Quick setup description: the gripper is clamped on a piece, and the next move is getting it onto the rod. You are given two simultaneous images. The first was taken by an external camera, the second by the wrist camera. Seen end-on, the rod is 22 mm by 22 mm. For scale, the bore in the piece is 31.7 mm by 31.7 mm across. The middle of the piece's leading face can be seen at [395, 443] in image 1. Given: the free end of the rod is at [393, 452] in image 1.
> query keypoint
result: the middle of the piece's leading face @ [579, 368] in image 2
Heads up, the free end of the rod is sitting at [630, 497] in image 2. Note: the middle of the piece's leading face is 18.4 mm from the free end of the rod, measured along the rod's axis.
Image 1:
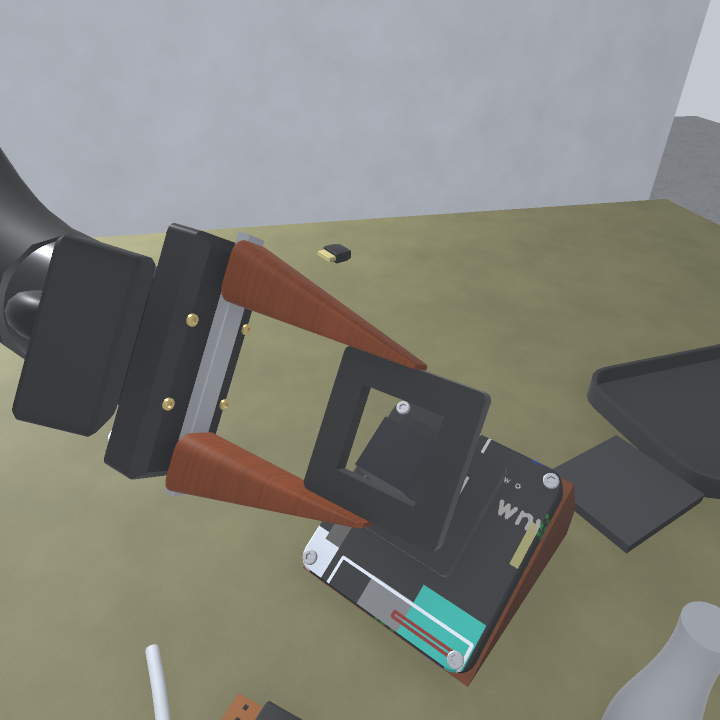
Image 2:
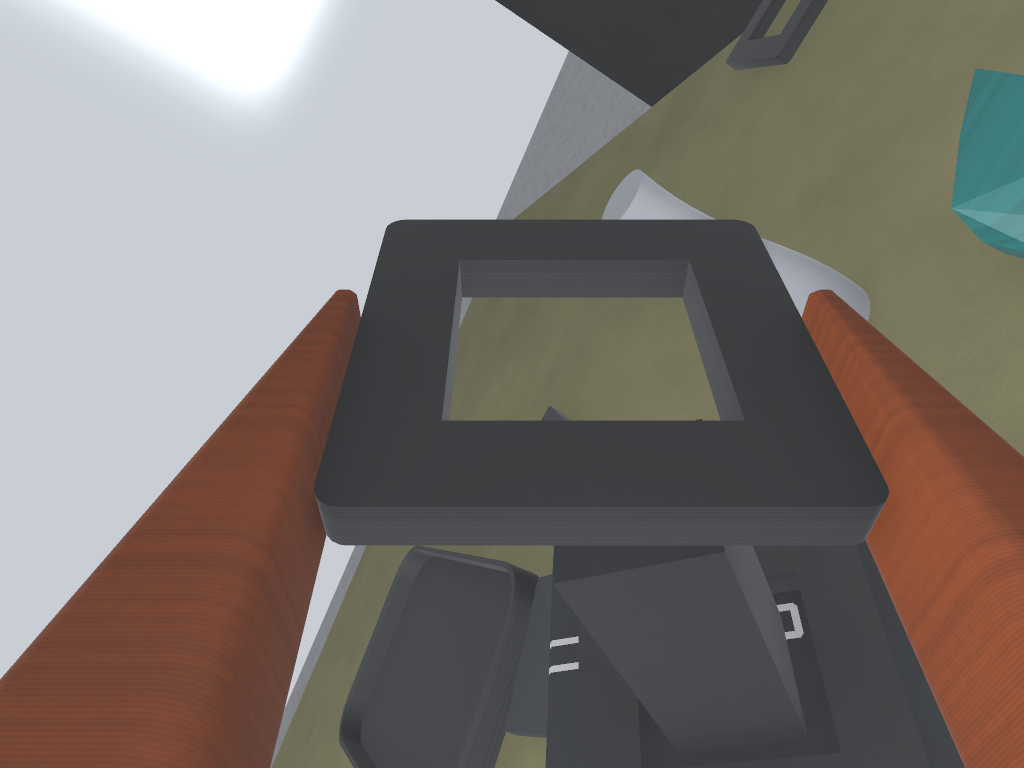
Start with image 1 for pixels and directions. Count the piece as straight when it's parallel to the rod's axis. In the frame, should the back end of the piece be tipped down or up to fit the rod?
up

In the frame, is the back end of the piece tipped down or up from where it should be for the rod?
down

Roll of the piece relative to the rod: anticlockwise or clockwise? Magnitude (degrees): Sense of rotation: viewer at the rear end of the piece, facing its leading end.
4° anticlockwise

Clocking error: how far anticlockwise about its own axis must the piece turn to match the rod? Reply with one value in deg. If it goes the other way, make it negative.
-4

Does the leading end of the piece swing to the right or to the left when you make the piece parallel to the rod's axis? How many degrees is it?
12° left

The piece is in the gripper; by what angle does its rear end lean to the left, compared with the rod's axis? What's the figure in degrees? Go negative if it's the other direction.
12

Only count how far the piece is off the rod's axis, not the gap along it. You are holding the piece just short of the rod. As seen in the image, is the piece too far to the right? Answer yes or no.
Yes

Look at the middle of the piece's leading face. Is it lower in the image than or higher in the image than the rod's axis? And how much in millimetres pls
3.7 mm lower

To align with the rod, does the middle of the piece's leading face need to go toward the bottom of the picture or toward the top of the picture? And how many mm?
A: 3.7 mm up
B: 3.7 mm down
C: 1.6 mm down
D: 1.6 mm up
A

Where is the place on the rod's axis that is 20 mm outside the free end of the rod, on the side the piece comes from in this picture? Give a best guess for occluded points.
[377, 433]

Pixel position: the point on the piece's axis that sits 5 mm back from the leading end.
[389, 443]

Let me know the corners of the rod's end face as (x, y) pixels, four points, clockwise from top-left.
[385, 416], [432, 440], [402, 491], [354, 464]

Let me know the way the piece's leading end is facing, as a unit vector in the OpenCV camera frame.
[0.48, 0.06, 0.88]

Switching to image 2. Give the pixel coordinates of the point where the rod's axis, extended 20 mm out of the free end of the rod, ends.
[576, 397]

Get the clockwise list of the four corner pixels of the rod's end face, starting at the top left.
[557, 454], [701, 418], [724, 551], [552, 583]

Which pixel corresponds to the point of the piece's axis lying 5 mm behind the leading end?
[581, 337]

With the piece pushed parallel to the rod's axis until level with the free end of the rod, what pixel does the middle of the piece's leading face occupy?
[626, 458]

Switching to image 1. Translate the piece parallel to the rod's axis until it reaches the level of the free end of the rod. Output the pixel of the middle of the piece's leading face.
[408, 460]
